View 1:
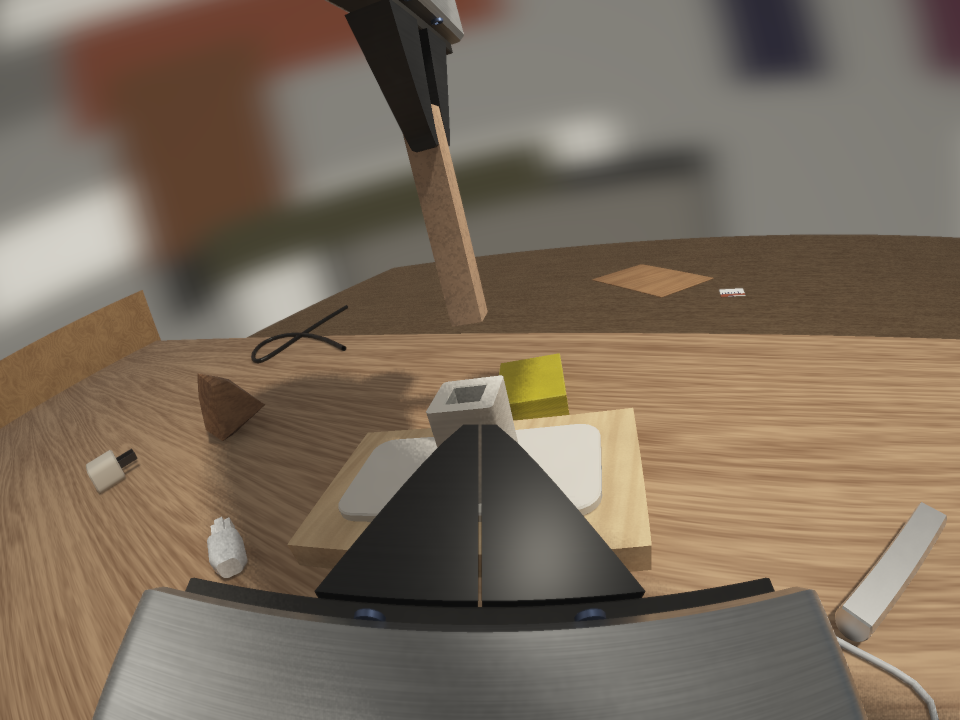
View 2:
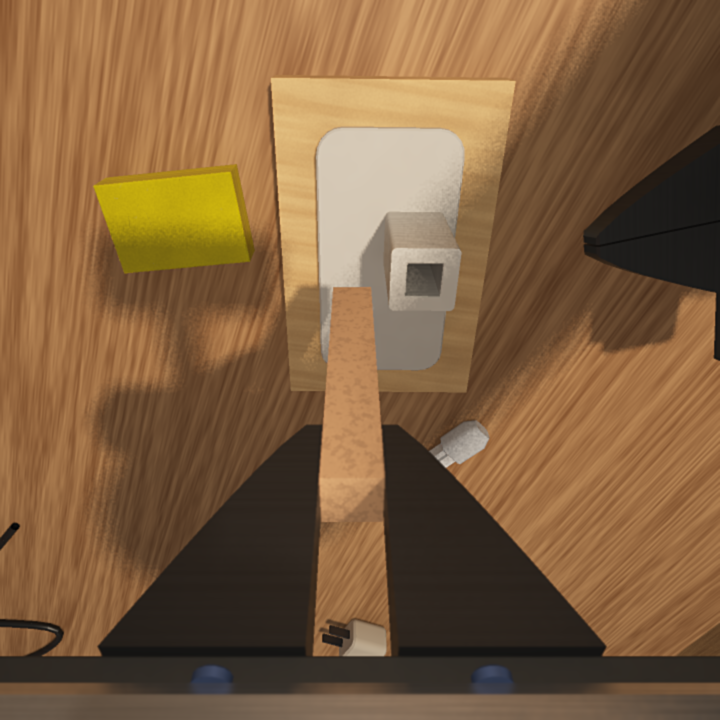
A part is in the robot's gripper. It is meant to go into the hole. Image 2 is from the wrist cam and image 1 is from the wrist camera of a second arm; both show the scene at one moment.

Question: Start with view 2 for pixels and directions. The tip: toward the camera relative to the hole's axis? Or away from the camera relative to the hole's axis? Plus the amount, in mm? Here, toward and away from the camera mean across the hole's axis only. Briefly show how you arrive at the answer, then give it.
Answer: View 2: tip at (352, 303), hole at (424, 280)
View 1: tip at (470, 319), hole at (465, 393)
Let g be the gap along the axis, d the offset away from view 2's camera, and s the offset to the right in view 2
s ≈ -25.7 mm
In view 2 it looks 0.6 mm out along the axis: 0.43 g + 0.89 d + 0.14 s = 0.6
In view 1 it looks 28.1 mm out along the axis: 0.91 g + 0.07 d - 0.42 s = 28.1
Solving: g = 19.4 mm, d = -4.6 mm
=> 4.6 mm toward
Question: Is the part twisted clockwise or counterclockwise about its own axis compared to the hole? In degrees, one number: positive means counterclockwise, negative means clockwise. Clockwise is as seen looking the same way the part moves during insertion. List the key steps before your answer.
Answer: Across its tip, its midline runs from (333, 303) to (370, 303)
Matched to the hole, that would run from (333, 303) to (370, 304)
So it's rolled about 1° counterclockwise
=> 1
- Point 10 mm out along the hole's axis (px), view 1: (459, 369)
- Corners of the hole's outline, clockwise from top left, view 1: (453, 387), (486, 383), (479, 400), (444, 404)
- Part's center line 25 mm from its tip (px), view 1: (455, 258)
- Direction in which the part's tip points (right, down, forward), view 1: [0.22, 0.90, 0.36]
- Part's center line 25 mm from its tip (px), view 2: (352, 343)
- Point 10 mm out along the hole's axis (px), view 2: (427, 292)
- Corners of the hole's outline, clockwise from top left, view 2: (407, 263), (443, 264), (440, 296), (405, 296)
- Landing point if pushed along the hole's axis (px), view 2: (352, 279)
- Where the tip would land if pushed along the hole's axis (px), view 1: (481, 363)
